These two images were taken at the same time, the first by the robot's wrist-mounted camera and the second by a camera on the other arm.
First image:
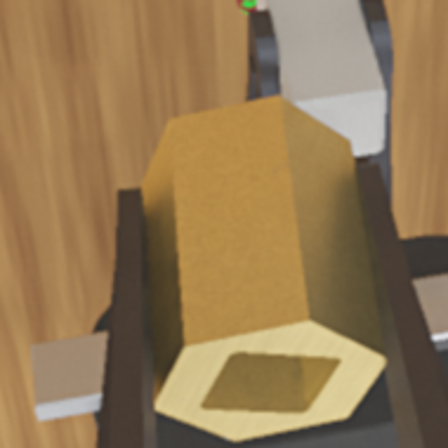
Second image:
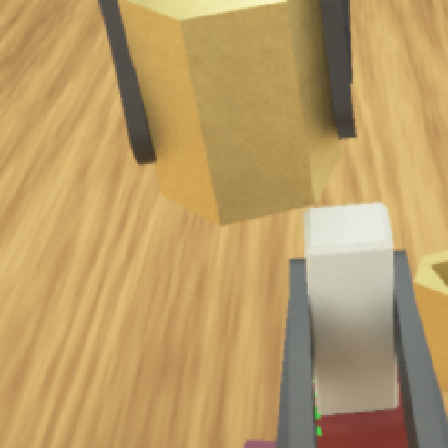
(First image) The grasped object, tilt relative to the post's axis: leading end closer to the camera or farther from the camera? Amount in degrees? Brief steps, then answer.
Leading end at (245, 160)
30 mm back along its center line: (269, 374)
If it were straight, that would be at (286, 367)
The difference has a component of 3.5 px farther from the camera
At about 4.58 px/mm, that's 3.5 / 4.58 = 0.8 mm
Its rear end leans asin(0.8 / 30) = 2° that way, so its leading end points closer to the camera
Answer: 2 degrees closer
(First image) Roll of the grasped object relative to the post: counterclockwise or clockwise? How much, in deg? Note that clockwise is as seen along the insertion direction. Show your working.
Across its leading end, its midline runs from (154, 150) to (332, 170)
Matched to the post, that would run from (152, 169) to (338, 151)
So it's rolled about 19° clockwise
Answer: 19 degrees clockwise
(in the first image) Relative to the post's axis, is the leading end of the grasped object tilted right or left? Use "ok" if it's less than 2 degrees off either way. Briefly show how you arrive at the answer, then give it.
Leading end at (245, 160)
30 mm back along its center line: (269, 374)
If it were straight, that would be at (286, 367)
The difference has a component of 18.7 px left
At about 8.97 px/mm, that's 18.7 / 8.97 = 2.1 mm
Its rear end leans asin(2.1 / 30) = 4° that way, so its leading end points right
Answer: Right
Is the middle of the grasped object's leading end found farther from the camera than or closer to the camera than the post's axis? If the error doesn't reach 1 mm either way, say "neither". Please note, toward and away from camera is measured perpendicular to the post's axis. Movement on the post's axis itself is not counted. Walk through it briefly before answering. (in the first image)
The first image: leading end at (245, 160), post at (339, 132)
The second image: leading end at (254, 176), post at (346, 223)
Let g be the gap along the axis, d the offset away from the first image's camera, and s the offset to the right in the first image
s ≈ -12.5 mm
In the first image it looks 0.5 mm out along the axis: 0.78 g + 0.62 d + 0.03 s = 0.5
In the second image it looks 7.7 mm out along the axis: 0.85 g - 0.51 d + 0.08 s = 7.7
Solving: g = 6.3 mm, d = -6.5 mm
Answer: Closer
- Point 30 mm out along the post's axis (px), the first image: (388, 324)
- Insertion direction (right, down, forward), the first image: [-0.21, -0.72, 0.66]
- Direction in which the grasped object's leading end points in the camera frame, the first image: [-0.14, -0.75, 0.64]
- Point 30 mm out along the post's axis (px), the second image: (336, 34)
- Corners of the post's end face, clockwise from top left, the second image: (309, 207), (380, 203), (386, 240), (311, 245)
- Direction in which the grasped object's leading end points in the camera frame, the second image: [0.07, 0.86, 0.50]
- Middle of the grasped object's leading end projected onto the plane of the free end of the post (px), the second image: (257, 212)
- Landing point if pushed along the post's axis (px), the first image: (238, 123)
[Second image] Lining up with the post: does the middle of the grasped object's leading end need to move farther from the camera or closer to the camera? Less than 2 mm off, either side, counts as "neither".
Closer
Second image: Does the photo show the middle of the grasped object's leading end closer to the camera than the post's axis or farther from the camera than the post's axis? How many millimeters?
5.2 mm farther
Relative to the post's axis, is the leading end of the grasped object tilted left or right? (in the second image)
Right
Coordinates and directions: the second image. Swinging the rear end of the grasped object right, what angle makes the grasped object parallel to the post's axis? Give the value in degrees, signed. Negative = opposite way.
4
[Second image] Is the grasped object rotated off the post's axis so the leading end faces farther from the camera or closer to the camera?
Farther
